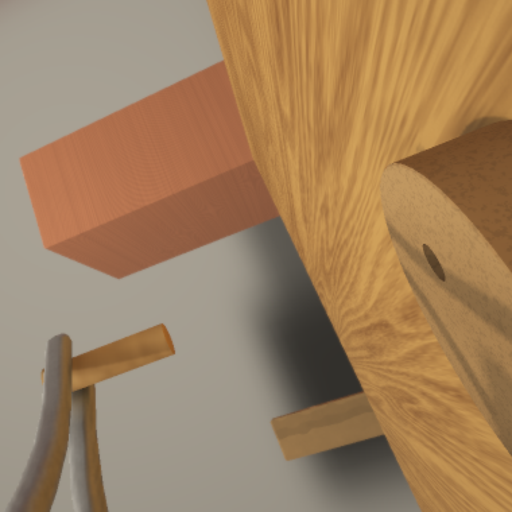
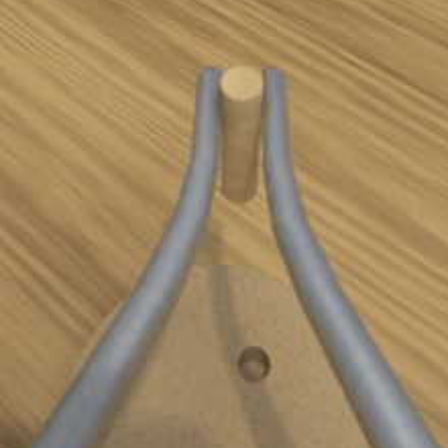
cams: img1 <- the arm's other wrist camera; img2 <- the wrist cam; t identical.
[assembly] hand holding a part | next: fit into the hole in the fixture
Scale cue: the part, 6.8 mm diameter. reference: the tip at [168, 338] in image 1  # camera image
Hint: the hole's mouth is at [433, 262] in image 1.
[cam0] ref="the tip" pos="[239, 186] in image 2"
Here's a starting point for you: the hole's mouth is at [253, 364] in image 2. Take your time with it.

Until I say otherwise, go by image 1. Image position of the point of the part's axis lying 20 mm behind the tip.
[84, 370]

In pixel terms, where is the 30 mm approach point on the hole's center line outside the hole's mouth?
[267, 319]

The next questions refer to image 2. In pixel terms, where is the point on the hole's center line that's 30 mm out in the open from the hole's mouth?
[256, 288]

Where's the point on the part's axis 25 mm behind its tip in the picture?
[241, 99]

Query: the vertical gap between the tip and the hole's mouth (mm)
50.8 mm

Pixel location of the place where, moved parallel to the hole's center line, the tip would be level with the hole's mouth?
[237, 326]

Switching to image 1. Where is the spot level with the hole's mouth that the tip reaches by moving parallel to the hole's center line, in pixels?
[416, 250]

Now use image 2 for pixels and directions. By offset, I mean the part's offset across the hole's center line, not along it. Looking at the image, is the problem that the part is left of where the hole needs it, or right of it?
It's left of it.

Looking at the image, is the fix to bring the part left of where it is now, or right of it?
The fix is to bring it right.

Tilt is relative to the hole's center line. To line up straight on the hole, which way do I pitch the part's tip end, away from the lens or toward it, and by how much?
Toward the lens, 2.0°

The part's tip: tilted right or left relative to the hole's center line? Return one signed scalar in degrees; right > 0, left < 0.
-0.6

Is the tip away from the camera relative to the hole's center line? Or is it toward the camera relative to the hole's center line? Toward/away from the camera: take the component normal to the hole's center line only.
away

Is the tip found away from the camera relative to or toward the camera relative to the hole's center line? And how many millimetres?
away, 7.3 mm

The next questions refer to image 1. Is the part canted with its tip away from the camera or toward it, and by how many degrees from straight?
Tip away from the camera, 1.8°

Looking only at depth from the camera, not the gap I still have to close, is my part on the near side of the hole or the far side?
It's on the far side.

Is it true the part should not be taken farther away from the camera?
Yes
